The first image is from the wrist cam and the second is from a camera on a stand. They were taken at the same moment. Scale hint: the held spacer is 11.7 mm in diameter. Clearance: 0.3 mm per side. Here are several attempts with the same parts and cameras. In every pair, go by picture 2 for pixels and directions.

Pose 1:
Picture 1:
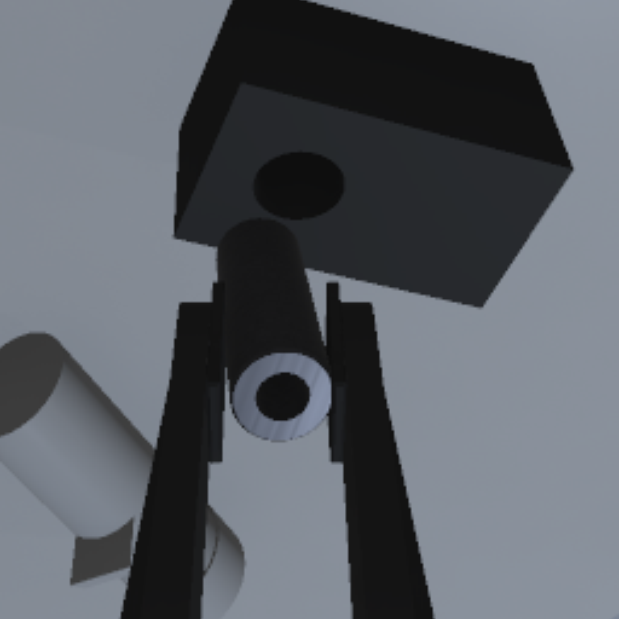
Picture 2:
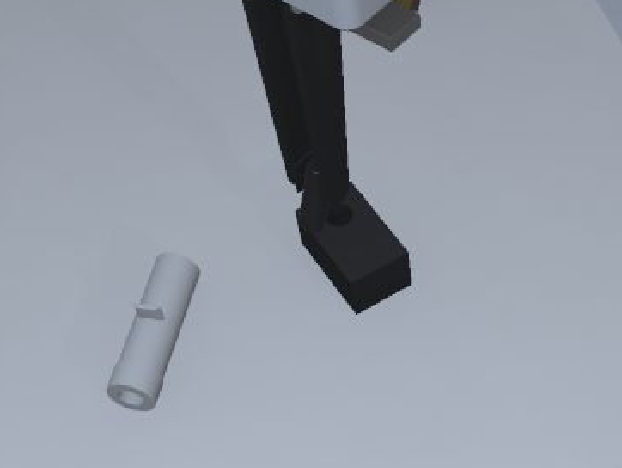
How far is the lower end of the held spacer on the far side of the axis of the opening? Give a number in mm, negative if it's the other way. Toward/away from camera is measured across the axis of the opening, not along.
-3.3
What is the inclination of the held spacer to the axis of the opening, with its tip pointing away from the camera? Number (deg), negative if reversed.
-10

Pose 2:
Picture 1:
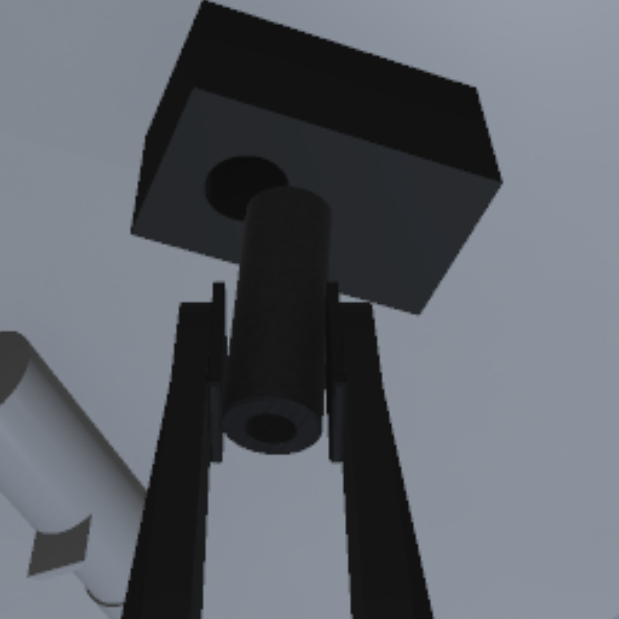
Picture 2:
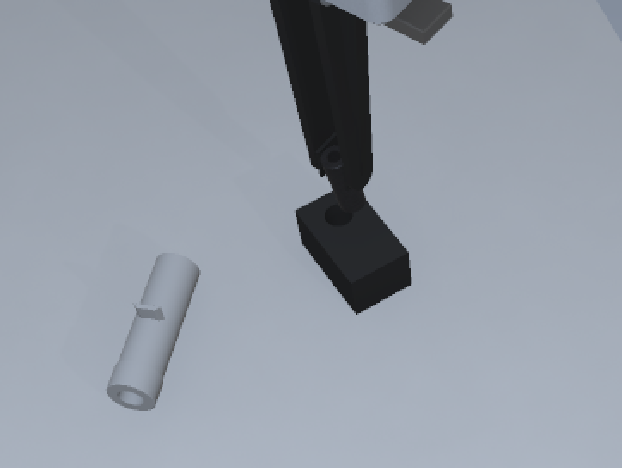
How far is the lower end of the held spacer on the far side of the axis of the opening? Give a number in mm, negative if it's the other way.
-1.6
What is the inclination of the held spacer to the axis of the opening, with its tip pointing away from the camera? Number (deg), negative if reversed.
+2

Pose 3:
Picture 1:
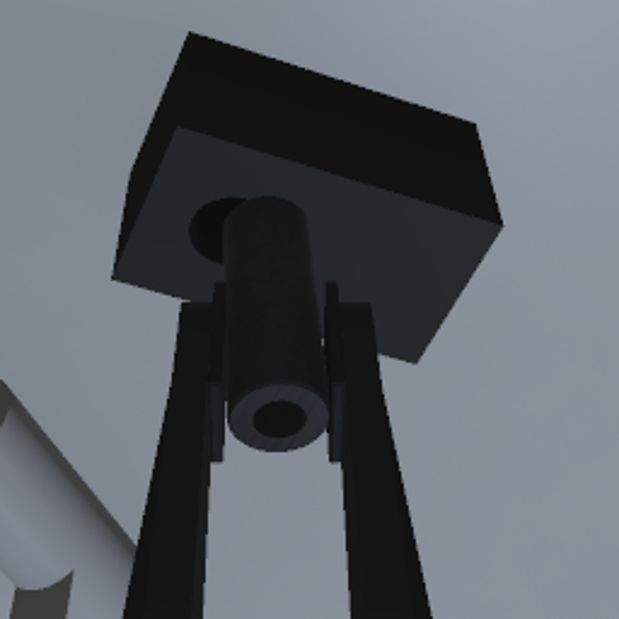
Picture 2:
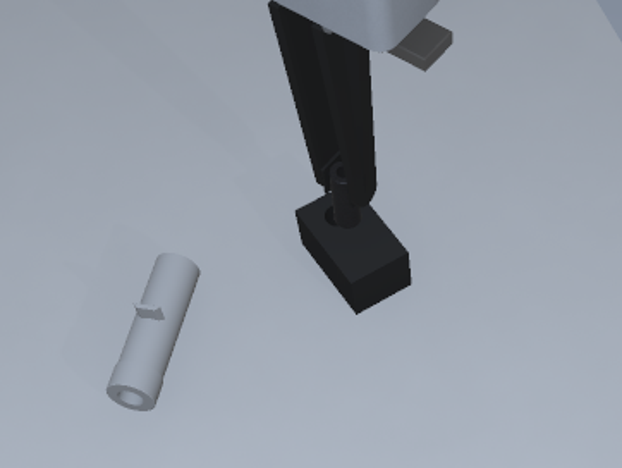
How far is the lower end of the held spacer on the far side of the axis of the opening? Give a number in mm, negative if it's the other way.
-2.5
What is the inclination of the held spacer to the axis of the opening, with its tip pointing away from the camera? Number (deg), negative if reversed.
+2

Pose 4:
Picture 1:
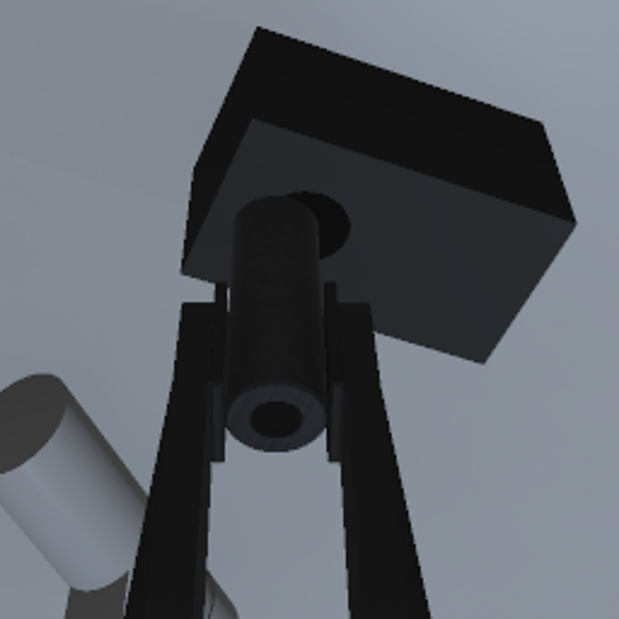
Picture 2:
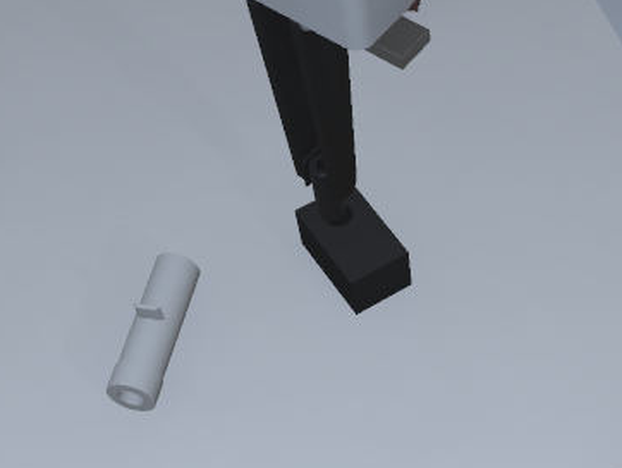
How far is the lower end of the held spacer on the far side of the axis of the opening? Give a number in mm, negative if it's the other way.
+2.8
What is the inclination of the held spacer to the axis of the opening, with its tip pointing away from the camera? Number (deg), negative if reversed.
+1

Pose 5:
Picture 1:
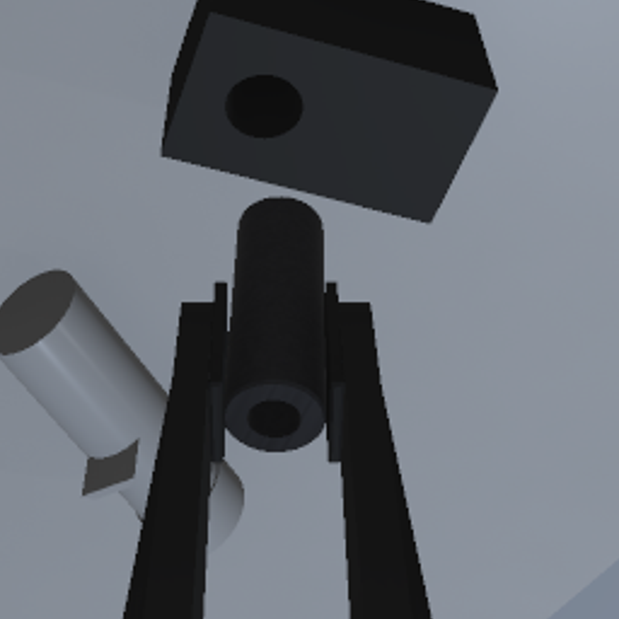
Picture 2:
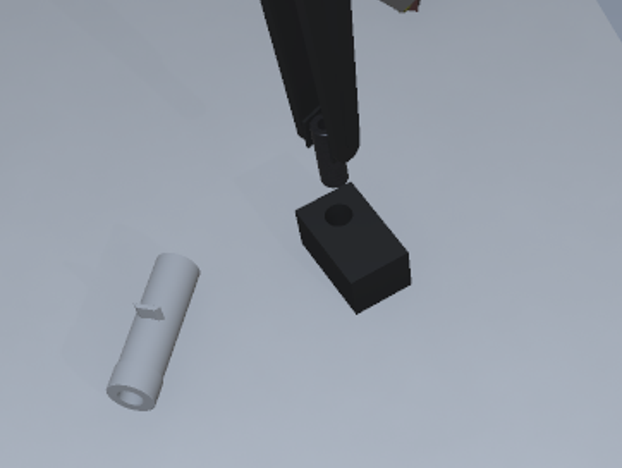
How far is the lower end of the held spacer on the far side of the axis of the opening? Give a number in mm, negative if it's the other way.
-2.3
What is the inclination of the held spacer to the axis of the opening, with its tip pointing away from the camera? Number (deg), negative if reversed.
-2

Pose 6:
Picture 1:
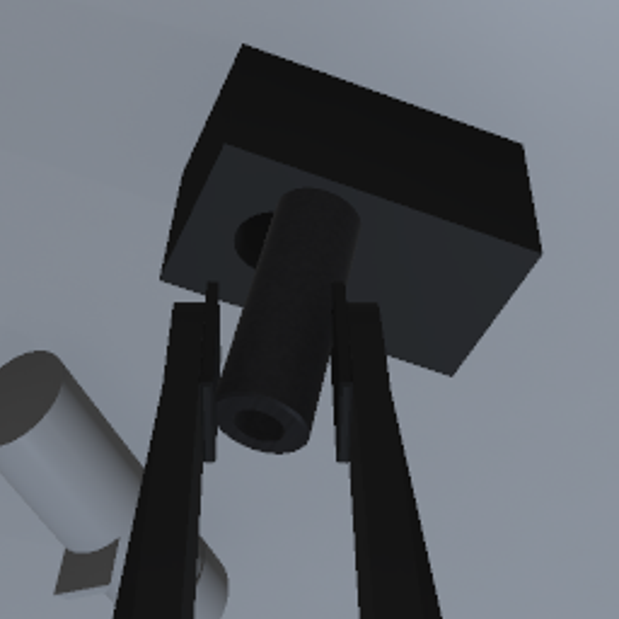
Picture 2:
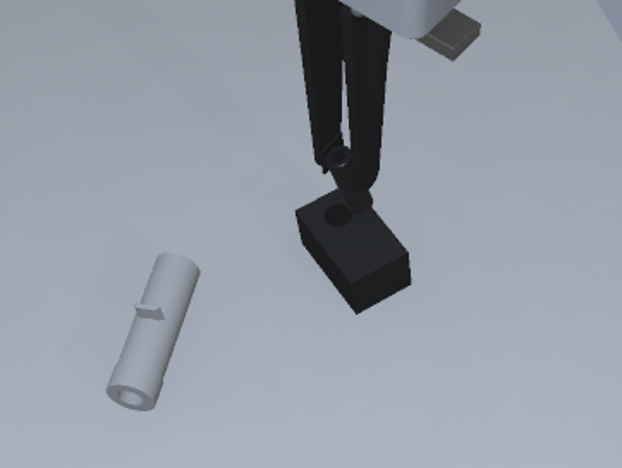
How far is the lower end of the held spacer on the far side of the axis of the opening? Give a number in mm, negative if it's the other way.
+1.9
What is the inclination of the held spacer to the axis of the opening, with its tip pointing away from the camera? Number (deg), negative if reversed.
-3
